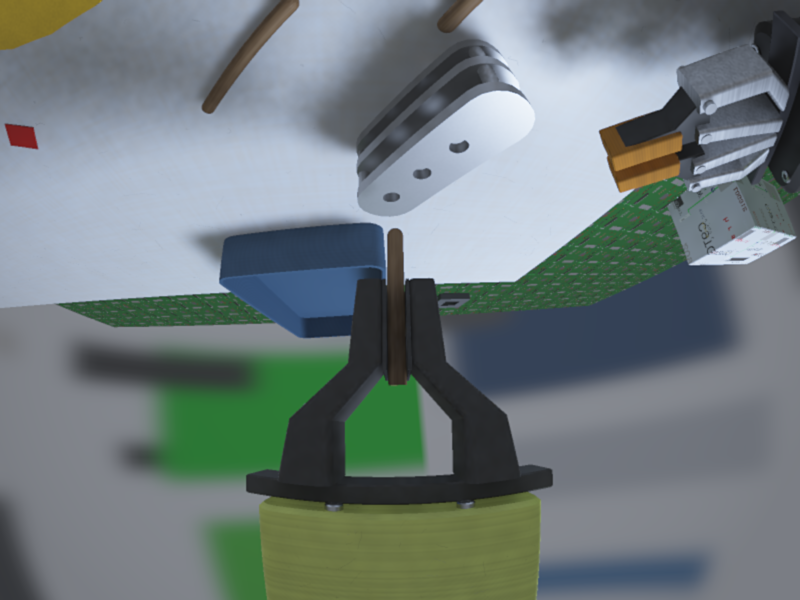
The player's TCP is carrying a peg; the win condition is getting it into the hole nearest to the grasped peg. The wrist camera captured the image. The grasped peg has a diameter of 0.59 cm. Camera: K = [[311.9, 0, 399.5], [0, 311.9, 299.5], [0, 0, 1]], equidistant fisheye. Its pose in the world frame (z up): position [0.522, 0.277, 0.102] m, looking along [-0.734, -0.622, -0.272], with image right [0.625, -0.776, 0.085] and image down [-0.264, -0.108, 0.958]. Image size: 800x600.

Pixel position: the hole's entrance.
(391, 197)
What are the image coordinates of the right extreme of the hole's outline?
(400, 196)
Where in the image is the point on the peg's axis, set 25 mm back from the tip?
(396, 294)
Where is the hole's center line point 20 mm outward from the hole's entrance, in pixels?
(395, 242)
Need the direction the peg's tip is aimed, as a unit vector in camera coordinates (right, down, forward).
[-0.02, -0.96, 0.28]
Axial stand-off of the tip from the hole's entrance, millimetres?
14.4 mm
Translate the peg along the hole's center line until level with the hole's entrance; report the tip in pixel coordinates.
(392, 196)
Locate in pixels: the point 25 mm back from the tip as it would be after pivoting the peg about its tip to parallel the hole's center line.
(400, 293)
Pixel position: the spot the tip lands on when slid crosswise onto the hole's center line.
(394, 229)
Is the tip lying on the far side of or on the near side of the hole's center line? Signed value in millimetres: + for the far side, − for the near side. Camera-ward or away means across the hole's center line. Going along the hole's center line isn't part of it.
-0.3
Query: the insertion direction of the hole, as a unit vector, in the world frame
[0.00, 0.00, -1.00]
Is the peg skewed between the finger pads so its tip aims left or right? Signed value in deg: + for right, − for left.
0
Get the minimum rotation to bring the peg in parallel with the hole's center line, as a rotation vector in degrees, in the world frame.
[3, 2, 0]
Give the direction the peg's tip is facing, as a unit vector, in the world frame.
[0.04, -0.05, -1.00]
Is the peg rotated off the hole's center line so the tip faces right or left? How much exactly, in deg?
right, 4°
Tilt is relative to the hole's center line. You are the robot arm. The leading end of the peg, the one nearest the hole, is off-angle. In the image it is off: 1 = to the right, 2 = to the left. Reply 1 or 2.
1
